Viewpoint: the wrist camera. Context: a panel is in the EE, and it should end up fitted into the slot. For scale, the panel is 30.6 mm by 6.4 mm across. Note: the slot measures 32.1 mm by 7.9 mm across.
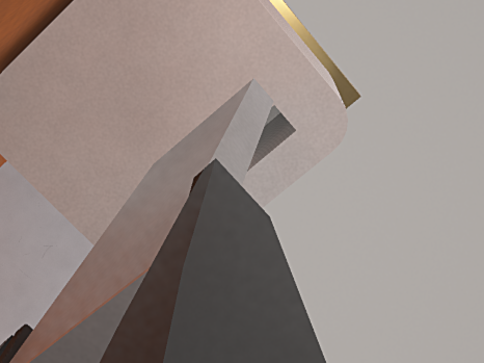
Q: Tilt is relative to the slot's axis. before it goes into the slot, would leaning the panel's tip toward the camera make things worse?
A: yes
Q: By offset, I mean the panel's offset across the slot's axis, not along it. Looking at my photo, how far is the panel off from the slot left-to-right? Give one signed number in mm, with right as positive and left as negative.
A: -6.4 mm
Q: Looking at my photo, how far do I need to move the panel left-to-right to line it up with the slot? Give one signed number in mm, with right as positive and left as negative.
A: +6.4 mm
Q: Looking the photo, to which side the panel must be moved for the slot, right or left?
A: Right
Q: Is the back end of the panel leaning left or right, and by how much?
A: Left, 5°
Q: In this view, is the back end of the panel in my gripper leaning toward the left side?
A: Yes
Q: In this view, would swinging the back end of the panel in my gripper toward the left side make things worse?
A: Yes
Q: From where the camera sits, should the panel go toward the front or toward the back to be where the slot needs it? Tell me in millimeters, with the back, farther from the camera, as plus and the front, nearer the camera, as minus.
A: +8.0 mm
